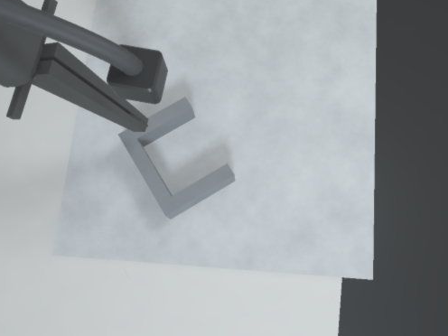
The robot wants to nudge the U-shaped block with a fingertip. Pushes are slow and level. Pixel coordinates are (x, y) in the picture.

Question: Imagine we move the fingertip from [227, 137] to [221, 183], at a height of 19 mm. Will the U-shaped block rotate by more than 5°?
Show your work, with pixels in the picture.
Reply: In the picture, it goes mostly down.
The center of mass is at [169, 163].
The push's line passes right of the center of mass.
Pushing down, right of the center of mass, turns it clockwise.
Answer: Yes.
